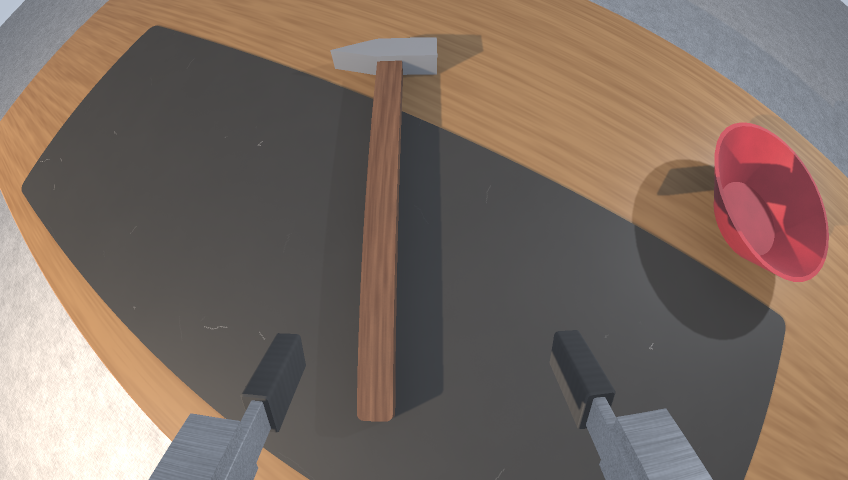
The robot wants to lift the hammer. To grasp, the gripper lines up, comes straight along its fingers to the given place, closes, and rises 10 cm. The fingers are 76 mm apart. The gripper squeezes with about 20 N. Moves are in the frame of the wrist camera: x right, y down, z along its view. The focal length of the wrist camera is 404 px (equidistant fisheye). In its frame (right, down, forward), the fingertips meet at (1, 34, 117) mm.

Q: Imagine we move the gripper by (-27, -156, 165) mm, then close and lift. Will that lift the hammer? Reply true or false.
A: true
